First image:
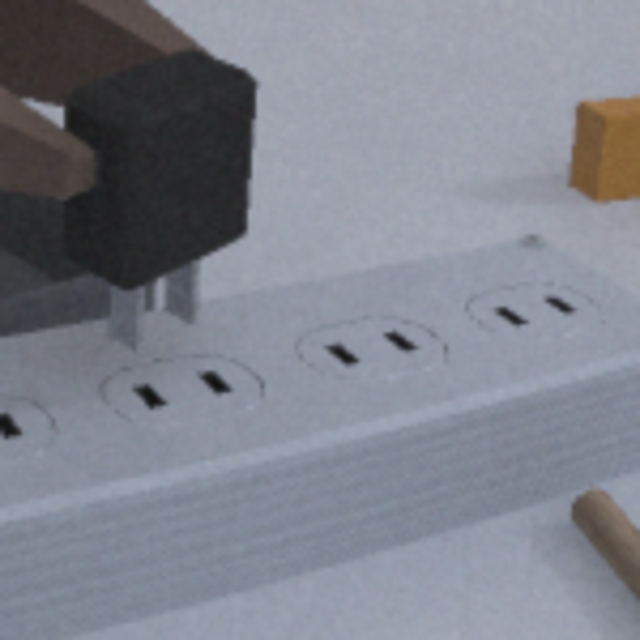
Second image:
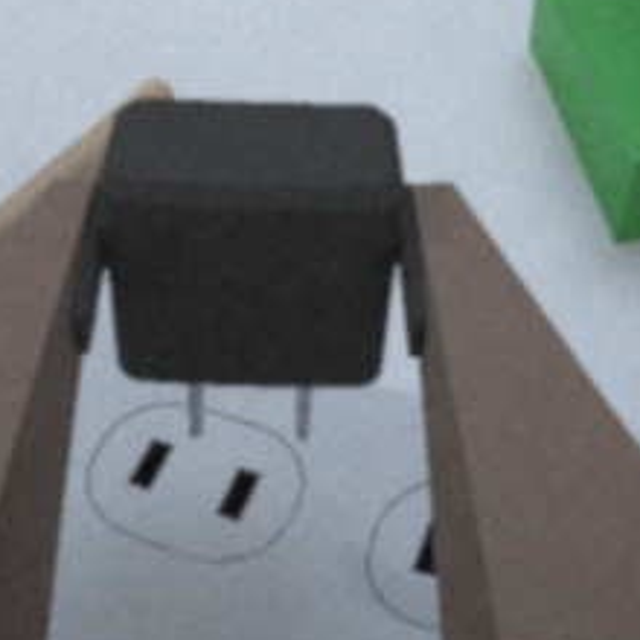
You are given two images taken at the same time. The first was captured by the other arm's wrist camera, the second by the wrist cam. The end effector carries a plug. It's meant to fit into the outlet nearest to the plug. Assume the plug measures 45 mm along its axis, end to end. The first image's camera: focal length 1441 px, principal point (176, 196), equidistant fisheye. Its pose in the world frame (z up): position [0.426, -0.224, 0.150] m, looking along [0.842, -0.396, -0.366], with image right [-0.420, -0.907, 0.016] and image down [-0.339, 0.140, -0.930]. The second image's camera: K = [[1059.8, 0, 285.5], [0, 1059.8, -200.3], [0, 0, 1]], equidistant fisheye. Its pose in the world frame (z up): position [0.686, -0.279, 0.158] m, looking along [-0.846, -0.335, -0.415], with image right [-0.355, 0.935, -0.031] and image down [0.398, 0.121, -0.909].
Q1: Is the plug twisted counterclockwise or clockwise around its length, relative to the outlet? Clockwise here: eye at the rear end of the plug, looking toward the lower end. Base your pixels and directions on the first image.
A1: counterclockwise
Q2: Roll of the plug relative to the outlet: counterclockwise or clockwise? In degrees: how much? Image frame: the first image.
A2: counterclockwise, 21°
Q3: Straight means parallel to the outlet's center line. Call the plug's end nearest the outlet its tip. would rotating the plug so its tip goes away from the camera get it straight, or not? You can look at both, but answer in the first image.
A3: no
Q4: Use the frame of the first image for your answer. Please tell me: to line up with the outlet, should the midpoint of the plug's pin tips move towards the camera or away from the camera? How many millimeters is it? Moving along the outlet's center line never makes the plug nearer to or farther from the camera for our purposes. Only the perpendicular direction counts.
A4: away, 6 mm
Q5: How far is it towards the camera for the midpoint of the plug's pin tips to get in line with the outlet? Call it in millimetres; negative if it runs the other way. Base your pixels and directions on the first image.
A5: -6
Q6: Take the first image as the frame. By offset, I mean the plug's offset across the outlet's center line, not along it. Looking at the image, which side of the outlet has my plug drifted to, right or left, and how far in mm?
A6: Left, 5 mm
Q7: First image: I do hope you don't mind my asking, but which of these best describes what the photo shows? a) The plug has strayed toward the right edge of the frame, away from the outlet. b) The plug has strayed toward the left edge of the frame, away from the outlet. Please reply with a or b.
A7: b
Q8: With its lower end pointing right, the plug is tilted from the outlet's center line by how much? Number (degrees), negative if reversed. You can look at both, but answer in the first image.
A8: -1
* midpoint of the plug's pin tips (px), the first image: (153, 330)
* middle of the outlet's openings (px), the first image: (182, 389)
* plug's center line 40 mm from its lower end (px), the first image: (162, 111)
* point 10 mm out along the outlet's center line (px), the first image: (184, 338)
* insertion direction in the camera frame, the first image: [-0.02, 0.93, 0.37]
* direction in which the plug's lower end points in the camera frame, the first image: [-0.04, 0.89, 0.46]
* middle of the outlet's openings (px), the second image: (194, 479)
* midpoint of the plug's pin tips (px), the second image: (249, 421)
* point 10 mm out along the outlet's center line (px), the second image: (187, 442)
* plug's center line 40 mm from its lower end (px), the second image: (252, 180)
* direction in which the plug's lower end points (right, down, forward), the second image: [-0.03, 0.94, 0.33]
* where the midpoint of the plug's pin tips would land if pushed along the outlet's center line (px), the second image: (255, 475)
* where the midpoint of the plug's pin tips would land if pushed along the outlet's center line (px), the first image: (152, 406)
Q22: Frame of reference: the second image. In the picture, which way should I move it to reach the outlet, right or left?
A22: left
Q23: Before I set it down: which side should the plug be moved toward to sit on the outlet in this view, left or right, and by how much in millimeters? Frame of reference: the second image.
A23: Left, 8 millimeters
